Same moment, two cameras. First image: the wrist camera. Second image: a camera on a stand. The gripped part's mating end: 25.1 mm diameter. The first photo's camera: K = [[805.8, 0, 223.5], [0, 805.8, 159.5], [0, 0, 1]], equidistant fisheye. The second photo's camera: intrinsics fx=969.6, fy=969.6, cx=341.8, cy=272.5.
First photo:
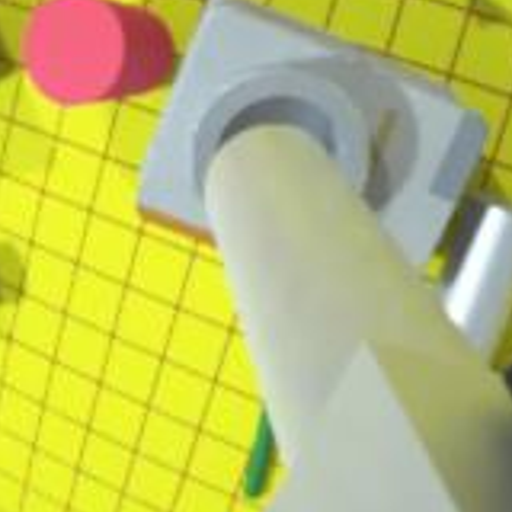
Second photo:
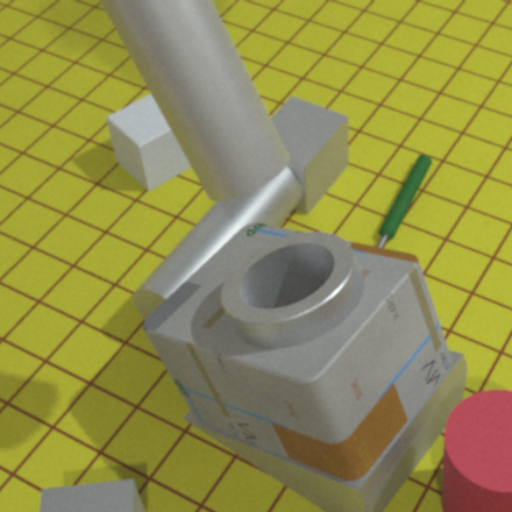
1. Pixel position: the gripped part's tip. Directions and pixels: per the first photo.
(270, 188)
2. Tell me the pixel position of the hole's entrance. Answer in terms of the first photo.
(280, 160)
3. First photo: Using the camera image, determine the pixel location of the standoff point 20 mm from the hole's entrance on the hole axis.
(286, 183)
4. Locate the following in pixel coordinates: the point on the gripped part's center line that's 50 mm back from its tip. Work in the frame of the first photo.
(340, 326)
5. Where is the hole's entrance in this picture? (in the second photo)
(286, 274)
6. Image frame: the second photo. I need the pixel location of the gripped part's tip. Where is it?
(248, 176)
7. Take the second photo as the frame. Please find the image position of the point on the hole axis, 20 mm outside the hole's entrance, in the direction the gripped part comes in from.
(263, 222)
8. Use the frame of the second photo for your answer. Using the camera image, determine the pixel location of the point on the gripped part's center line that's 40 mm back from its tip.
(179, 44)
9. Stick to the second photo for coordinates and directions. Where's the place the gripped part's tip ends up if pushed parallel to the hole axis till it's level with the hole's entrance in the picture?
(295, 283)
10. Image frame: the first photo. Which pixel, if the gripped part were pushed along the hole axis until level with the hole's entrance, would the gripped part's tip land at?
(261, 141)
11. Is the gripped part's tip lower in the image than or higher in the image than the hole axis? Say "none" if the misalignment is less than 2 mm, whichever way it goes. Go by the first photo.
Higher
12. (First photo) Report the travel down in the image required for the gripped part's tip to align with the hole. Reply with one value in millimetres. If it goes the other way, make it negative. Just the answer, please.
4.5
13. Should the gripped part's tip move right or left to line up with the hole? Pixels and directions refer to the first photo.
Right
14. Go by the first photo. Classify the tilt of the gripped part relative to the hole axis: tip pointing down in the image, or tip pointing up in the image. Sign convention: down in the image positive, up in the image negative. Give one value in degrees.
-5.4
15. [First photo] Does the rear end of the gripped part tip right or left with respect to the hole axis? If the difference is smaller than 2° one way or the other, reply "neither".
Right
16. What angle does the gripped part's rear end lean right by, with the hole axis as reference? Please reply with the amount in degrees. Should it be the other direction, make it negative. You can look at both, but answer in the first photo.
7.9
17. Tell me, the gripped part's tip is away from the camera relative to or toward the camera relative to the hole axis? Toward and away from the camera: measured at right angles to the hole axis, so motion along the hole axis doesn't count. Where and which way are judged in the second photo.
Toward
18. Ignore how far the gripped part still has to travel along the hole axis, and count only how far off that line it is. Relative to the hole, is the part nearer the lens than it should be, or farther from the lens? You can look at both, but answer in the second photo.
Nearer
